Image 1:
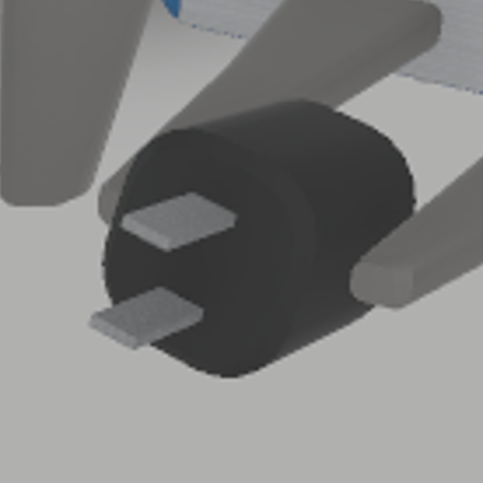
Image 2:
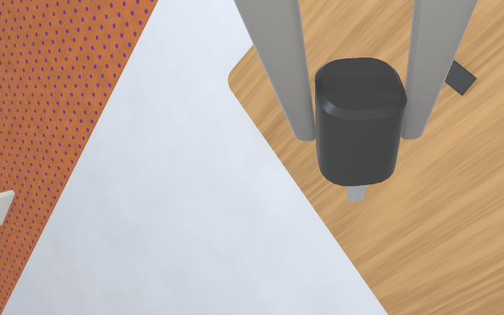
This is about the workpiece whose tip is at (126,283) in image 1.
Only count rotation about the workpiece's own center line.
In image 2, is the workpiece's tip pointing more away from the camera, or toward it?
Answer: away
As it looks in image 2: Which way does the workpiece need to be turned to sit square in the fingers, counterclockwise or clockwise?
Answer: clockwise
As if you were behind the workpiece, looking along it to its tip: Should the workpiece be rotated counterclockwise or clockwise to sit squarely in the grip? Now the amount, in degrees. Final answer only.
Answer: 9° clockwise
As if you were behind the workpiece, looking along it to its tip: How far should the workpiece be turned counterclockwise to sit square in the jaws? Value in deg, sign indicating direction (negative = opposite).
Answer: -9
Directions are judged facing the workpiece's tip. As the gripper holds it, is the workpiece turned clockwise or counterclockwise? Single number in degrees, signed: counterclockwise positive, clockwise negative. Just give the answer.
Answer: -9
